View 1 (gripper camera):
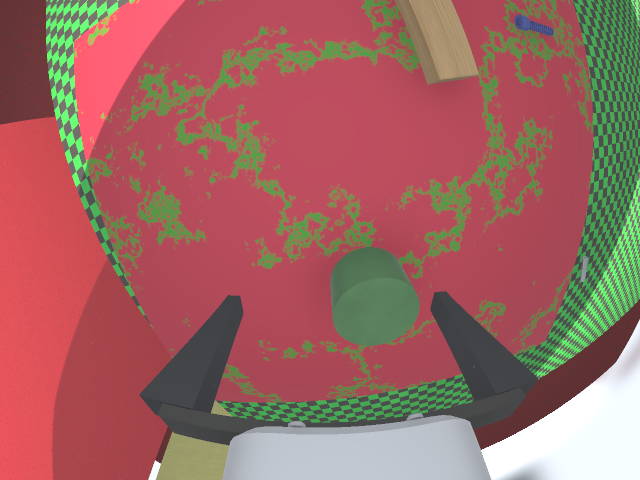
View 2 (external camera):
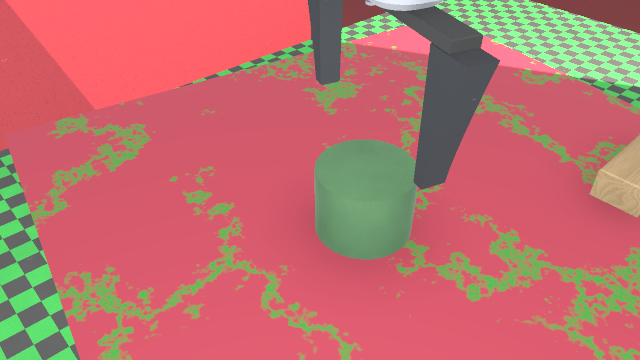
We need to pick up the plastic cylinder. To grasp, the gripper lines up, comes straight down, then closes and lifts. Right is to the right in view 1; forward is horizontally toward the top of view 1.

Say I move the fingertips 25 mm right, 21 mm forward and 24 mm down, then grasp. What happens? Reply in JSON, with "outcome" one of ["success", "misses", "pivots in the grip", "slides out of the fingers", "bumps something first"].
{"outcome": "misses"}

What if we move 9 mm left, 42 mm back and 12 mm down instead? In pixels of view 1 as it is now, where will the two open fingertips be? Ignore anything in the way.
[243, 340] and [399, 339]

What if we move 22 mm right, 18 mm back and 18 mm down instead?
[286, 309] and [445, 303]

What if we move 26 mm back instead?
[249, 337] and [422, 333]

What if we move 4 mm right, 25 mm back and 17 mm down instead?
[260, 318] and [420, 315]
